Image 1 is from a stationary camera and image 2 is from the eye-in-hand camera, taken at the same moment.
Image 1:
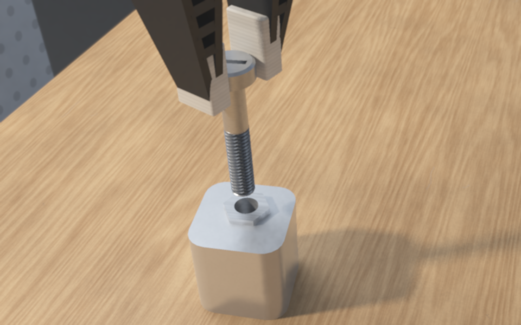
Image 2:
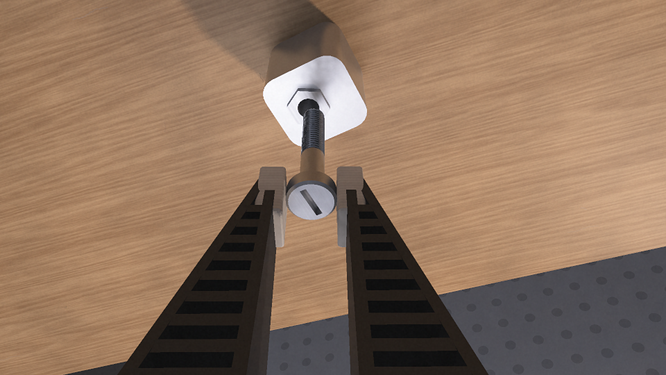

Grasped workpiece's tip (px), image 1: x=243, y=189
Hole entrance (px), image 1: x=246, y=205
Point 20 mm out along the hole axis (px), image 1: x=241, y=159
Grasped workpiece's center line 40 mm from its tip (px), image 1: x=231, y=85
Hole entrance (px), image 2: x=308, y=108
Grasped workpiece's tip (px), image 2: x=313, y=117
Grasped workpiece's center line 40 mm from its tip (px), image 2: x=311, y=185
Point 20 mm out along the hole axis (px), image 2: x=307, y=136
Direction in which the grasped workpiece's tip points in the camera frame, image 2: [0.00, -0.62, 0.78]
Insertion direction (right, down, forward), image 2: [-0.01, -0.62, 0.79]
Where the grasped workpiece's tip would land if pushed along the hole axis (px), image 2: x=314, y=104
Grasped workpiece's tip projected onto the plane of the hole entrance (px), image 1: x=245, y=211
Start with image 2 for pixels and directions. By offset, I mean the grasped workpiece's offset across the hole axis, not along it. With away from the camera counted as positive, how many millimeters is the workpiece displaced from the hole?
-1.8 mm
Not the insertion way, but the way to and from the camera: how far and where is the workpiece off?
1.8 mm too close to the camera
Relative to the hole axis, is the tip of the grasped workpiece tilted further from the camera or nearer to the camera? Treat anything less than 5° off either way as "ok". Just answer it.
ok
